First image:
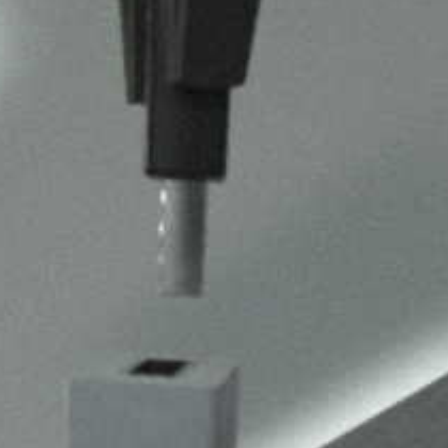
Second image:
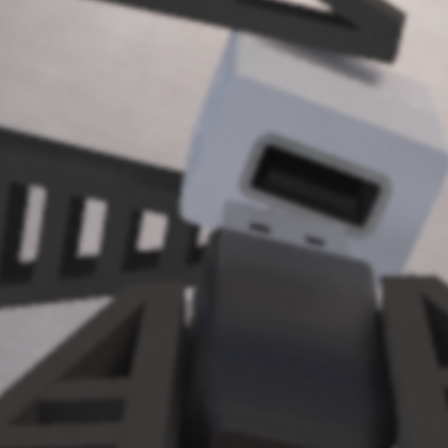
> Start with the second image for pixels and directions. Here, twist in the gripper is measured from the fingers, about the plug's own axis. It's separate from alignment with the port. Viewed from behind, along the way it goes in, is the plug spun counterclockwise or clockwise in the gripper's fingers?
clockwise
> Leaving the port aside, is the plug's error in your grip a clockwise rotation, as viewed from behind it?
Yes
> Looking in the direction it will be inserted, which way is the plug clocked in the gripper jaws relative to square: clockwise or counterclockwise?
Clockwise
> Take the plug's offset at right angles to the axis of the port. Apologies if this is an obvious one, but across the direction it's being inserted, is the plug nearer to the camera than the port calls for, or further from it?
further
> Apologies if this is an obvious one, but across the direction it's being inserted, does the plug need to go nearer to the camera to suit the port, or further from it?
nearer
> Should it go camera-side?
Yes.
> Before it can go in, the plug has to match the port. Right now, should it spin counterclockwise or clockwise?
clockwise
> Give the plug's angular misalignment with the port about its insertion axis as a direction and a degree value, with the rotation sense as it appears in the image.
anticlockwise 7 deg
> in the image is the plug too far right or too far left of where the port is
too far left
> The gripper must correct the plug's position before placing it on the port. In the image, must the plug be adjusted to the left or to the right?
To the right
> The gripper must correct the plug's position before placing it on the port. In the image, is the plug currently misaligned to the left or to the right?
To the left
